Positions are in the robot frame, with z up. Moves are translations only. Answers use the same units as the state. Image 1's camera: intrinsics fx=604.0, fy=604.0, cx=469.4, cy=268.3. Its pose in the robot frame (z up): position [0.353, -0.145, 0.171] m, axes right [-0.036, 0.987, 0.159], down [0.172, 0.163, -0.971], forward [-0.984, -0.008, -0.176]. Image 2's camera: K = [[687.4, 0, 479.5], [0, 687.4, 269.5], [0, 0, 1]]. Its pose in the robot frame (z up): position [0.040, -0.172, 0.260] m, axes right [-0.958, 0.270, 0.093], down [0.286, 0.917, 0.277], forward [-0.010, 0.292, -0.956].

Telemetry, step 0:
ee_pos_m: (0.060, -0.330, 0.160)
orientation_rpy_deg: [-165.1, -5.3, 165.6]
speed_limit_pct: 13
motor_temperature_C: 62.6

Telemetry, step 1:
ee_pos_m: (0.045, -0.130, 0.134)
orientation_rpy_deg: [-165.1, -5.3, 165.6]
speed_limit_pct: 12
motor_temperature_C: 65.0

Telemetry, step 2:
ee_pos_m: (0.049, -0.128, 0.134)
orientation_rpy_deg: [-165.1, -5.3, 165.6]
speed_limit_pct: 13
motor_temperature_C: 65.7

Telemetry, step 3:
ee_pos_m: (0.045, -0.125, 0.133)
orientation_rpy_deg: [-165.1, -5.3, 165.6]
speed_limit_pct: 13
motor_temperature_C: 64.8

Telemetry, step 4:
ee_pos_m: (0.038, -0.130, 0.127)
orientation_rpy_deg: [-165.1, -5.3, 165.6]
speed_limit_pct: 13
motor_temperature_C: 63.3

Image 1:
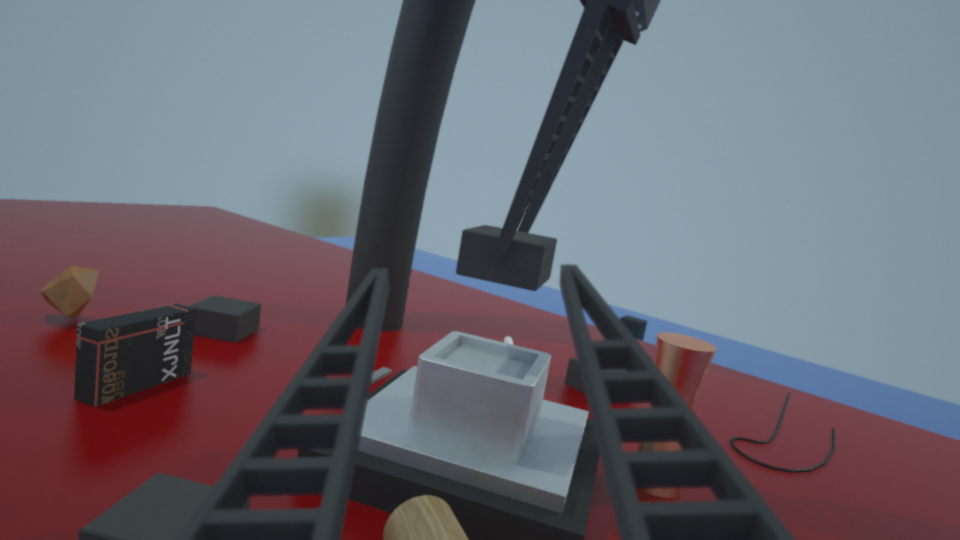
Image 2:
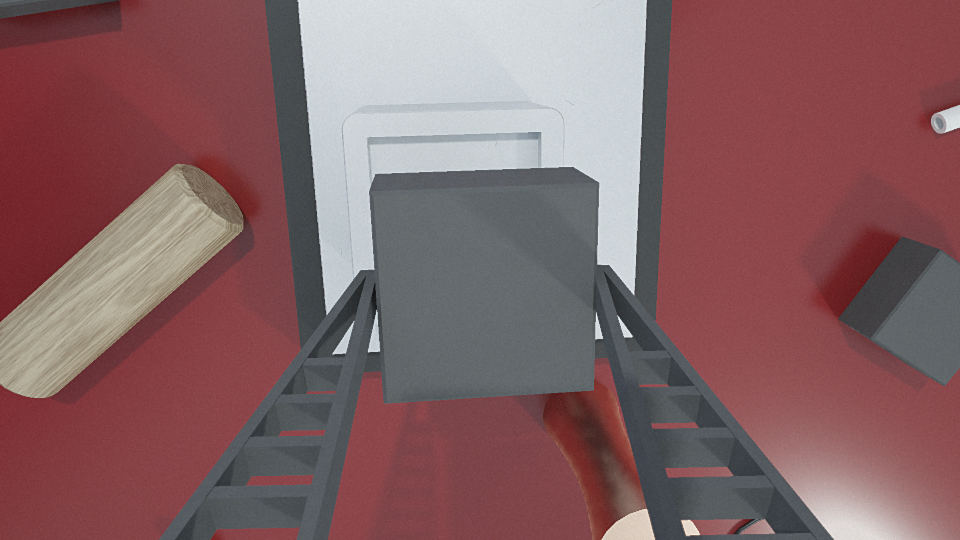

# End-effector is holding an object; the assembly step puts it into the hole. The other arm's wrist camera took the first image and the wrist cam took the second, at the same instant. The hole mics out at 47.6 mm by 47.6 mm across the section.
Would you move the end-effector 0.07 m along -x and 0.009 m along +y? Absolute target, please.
(-0.032, -0.121, 0.127)
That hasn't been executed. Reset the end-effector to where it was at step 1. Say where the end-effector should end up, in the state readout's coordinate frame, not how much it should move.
(0.045, -0.130, 0.134)
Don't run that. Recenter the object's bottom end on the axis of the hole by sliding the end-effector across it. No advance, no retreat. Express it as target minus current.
(0.001, -0.001, 0.000)
